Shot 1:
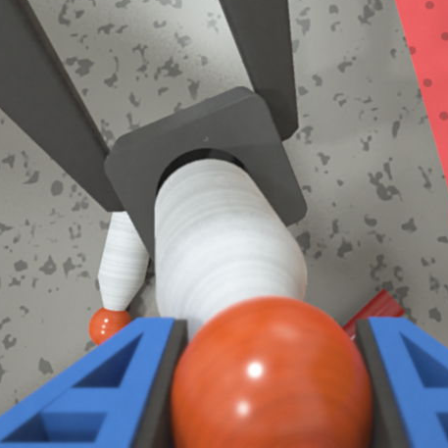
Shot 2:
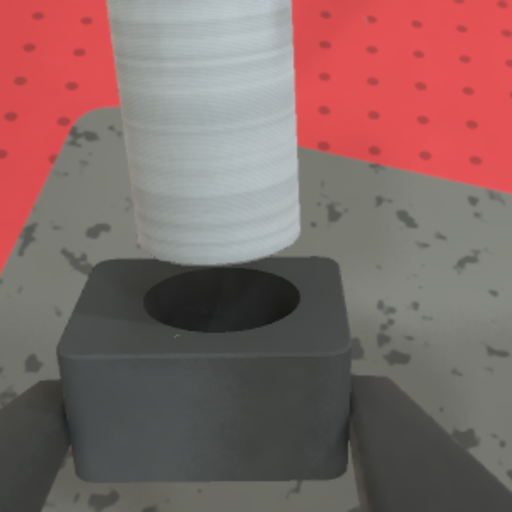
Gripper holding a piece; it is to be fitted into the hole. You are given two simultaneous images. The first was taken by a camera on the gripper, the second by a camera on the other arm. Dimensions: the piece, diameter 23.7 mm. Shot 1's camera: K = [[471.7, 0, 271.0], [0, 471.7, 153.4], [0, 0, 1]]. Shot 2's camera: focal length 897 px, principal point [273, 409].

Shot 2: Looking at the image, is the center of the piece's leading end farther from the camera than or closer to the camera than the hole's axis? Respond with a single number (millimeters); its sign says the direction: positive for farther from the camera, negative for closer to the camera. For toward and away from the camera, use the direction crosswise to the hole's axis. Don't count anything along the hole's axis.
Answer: 0.0

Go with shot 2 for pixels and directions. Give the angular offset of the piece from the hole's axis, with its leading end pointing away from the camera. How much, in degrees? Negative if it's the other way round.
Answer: -1

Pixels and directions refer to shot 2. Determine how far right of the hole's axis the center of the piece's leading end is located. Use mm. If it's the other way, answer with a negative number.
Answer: +0.1
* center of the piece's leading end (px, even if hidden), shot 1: [208, 209]
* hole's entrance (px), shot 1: [206, 195]
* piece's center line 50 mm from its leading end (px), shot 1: [253, 346]
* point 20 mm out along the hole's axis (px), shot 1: [212, 227]
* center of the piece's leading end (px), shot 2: [219, 237]
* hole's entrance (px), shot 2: [221, 297]
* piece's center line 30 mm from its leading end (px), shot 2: [201, 17]
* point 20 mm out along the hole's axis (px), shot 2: [215, 167]
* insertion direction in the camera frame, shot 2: [0.01, 0.85, 0.52]
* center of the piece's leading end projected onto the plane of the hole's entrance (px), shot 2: [222, 297]
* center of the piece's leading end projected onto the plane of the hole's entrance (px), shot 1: [205, 196]

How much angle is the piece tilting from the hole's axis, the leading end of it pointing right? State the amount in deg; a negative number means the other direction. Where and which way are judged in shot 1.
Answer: -2
